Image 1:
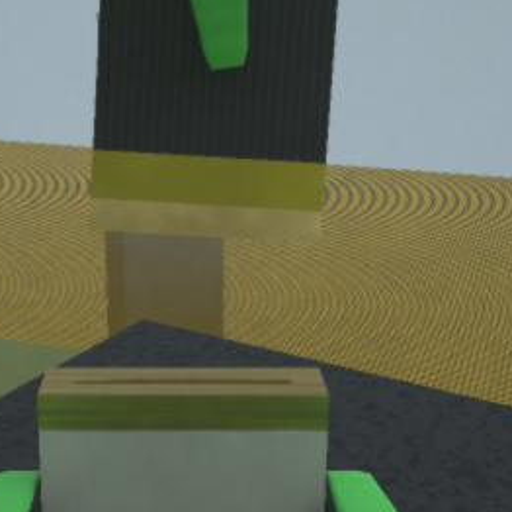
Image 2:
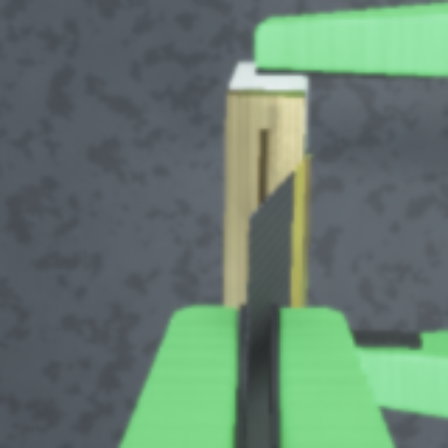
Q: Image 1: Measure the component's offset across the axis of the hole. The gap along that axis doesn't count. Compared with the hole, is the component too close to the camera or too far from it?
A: Too close
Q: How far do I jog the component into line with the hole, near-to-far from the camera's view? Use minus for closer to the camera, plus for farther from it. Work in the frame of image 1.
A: +6.2 mm
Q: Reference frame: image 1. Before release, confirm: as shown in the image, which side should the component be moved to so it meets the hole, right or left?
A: Left
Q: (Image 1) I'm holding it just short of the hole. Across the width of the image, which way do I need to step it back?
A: To the left.
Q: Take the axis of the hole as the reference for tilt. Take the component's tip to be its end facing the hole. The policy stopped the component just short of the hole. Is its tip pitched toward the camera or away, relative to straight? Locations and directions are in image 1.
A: Its tip is pitched toward the camera.
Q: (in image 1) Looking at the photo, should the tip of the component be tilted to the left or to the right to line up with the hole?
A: To the right.
